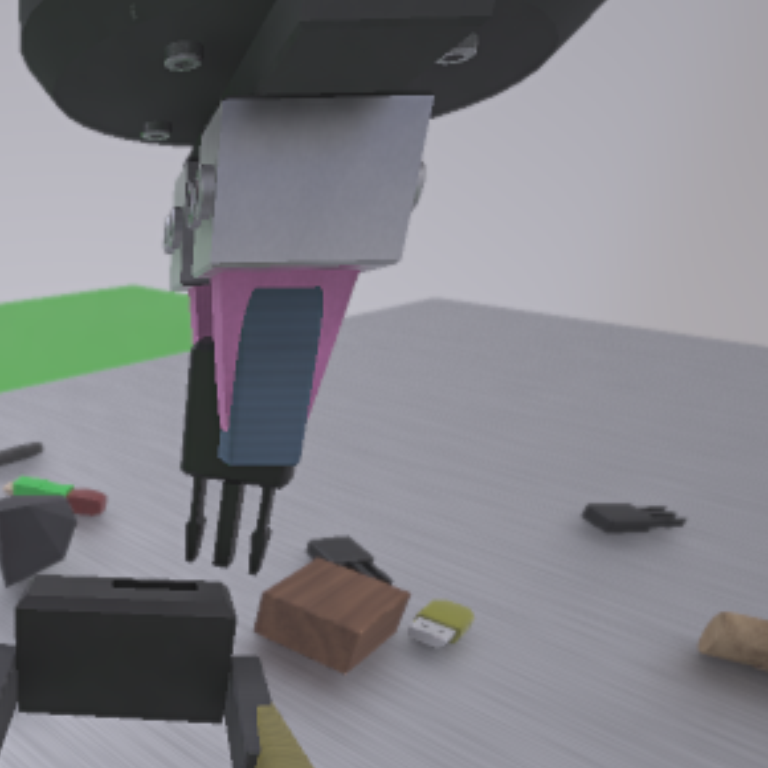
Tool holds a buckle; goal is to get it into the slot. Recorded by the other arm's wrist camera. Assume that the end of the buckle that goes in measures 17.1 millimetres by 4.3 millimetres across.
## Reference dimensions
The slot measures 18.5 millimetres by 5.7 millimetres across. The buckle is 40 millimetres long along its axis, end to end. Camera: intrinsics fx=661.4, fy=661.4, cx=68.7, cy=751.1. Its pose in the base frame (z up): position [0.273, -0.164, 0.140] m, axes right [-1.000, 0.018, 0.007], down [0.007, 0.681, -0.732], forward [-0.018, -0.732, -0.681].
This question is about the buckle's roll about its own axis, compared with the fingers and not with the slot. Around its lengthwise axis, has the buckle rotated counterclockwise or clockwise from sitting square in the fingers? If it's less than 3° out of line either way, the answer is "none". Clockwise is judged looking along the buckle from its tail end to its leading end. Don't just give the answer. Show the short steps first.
Across its leading end, its midline runs from [188, 557] to [258, 571]
Square in the fingers, that would run from [186, 565] to [259, 563]
So it's rolled about 28° clockwise
Answer: Clockwise

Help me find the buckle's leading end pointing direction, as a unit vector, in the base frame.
[-0.03, 0.02, -1.00]

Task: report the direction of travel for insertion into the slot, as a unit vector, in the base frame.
[0.00, 0.20, -0.98]

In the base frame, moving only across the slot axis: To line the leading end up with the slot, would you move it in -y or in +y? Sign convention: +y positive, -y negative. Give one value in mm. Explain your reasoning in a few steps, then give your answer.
Move right ≈ -13.9 mm, along [-0.98, 0.20, 0.04]
Move away from the camera ≈ -2.0 mm, along [-0.20, -0.96, -0.19]
y: -13.9 × 0.2 + -2.0 × -0.96 = -0.9 mm
Answer: -0.9

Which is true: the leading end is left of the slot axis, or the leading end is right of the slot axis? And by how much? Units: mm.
Right, 13.9 mm

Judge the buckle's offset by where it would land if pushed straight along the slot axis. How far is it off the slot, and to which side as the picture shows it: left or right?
13.9 mm to the right

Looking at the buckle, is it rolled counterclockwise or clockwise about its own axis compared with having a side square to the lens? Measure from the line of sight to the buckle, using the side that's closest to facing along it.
Clockwise

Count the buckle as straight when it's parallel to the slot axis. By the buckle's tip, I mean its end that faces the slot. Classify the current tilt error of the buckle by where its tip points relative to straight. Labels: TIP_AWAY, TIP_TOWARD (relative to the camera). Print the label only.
TIP_AWAY

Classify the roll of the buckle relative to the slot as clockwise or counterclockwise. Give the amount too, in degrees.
Clockwise, 22°

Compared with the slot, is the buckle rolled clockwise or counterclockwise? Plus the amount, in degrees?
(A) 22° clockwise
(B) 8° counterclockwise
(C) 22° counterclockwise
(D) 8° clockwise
A
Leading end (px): [223, 564]
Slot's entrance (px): [154, 585]
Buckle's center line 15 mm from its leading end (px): [233, 493]
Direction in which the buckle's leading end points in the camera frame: [0.02, 0.74, 0.67]
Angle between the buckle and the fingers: 10°
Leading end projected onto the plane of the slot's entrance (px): [220, 586]
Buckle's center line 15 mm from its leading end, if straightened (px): [232, 489]
